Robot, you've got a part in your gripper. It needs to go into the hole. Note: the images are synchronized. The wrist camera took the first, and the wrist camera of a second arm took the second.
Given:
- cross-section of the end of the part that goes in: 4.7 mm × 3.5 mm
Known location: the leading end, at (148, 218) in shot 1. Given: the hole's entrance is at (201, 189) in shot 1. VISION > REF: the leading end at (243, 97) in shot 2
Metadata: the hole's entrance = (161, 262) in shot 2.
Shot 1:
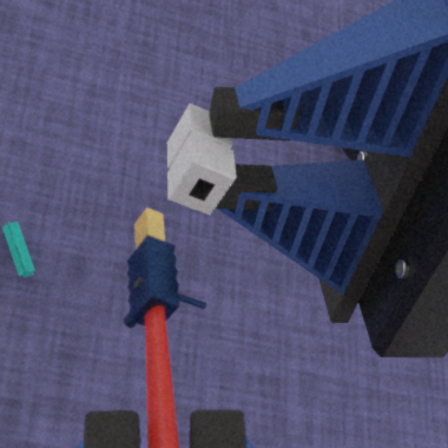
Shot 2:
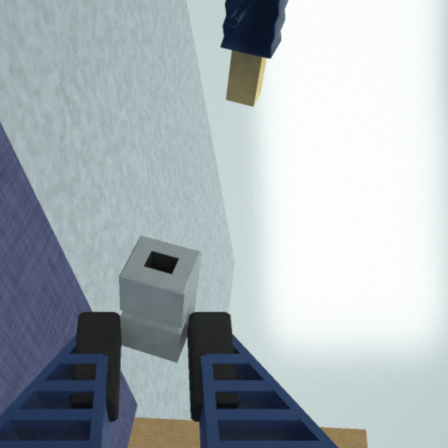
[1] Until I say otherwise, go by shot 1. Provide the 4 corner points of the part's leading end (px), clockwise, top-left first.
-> (146, 206), (162, 213), (150, 229), (134, 223)
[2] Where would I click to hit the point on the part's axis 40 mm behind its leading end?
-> (160, 398)
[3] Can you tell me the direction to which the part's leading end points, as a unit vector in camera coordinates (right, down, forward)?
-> [-0.06, -0.81, 0.59]
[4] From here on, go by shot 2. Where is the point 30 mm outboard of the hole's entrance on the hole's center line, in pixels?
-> (169, 115)
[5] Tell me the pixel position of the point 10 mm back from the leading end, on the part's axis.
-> (251, 38)
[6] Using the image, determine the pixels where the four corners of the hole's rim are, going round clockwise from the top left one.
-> (151, 250), (179, 258), (172, 274), (143, 266)
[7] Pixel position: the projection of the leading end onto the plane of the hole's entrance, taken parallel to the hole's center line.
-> (224, 214)
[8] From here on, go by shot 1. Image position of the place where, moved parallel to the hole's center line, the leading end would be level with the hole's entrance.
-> (149, 137)
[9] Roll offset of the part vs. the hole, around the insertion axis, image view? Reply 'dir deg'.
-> cw 5
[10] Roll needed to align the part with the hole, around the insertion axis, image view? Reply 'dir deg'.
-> ccw 5
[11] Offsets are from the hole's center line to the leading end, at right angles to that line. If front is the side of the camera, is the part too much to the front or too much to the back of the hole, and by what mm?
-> Too much to the front, 14 mm.
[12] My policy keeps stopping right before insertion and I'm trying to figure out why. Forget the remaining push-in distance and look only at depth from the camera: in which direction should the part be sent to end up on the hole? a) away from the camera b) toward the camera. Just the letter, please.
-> a
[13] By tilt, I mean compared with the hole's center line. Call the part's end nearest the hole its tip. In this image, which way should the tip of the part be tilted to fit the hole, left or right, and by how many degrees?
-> Right, 3 degrees
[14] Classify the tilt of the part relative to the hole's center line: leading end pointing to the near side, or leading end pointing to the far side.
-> near side
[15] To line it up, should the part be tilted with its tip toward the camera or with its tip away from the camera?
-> Tilt it 2° with its tip away from the camera.
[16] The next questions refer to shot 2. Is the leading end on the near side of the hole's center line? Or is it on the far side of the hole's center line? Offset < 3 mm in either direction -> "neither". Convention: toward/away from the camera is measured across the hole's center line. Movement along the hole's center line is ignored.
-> far side
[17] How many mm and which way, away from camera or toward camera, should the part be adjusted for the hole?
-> 14 mm toward the camera.
